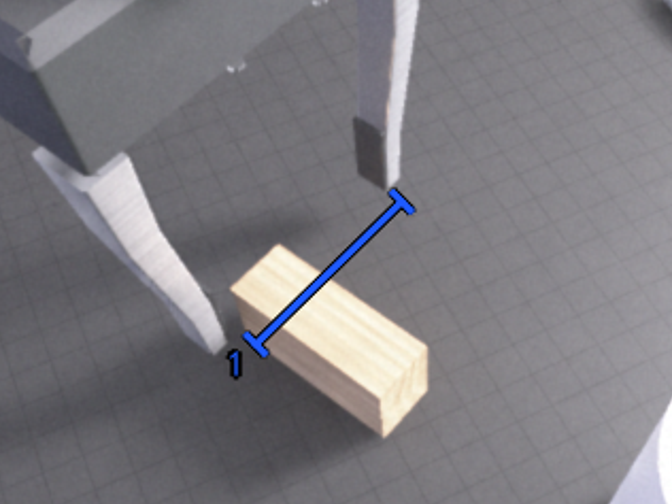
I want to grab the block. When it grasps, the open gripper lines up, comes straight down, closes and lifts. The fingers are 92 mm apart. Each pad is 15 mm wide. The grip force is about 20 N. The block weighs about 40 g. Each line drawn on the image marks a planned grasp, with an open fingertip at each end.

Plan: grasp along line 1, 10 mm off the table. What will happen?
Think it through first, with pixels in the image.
Open fingertips: (255, 344) and (401, 201)
Way in: clear.
The fingers overlap it by 24 mm from their tips.
Width at the pads: 31 mm
Once gripped, the pads press on it about 10° from head-on.
Weight: about 40 g
Center of mass: (331, 341), 26 mm horizontally from the middle of where it's gripped
The pads can hold that.
Answer: It's held firmly, and lifts cleanly.
